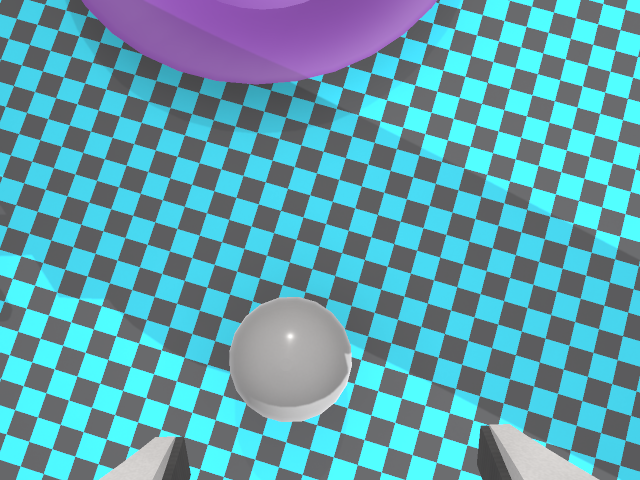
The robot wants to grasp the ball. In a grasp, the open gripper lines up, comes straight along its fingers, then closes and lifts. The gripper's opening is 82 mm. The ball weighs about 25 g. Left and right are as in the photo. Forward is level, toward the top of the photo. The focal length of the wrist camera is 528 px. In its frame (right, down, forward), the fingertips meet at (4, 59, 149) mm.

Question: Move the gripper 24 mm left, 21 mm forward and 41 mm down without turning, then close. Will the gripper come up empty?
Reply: No

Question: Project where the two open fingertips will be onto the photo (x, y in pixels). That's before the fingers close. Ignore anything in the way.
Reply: (152, 362) and (376, 354)
